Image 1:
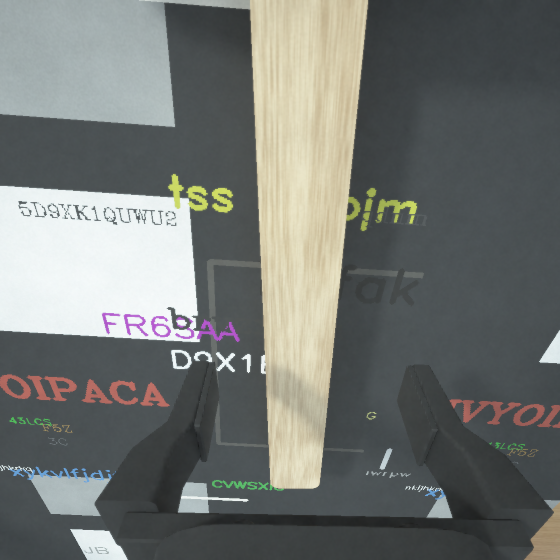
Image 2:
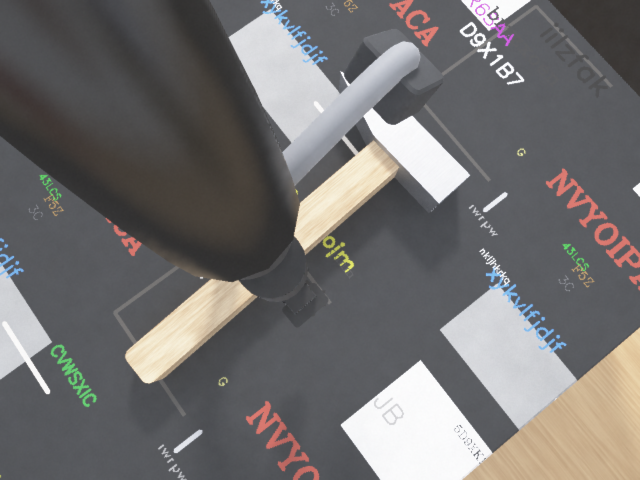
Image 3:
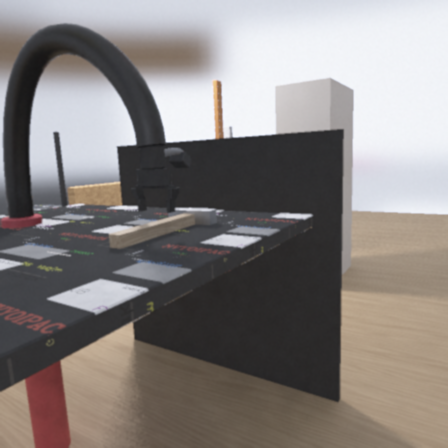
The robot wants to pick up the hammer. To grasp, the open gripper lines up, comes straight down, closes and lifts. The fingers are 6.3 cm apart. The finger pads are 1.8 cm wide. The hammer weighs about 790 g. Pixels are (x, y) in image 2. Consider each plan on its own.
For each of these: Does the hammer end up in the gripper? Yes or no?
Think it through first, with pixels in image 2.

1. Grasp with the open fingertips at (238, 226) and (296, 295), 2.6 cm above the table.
Way in: clear.
Between the pads: nothing. They close 0.3 cm short of it.
Answer: No

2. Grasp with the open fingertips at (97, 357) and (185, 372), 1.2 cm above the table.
Way in: clear.
The fingers overlap it by 1.1 cm from their tips.
They meet a corner or a slope.
That's too steep for friction to hold.
Answer: No
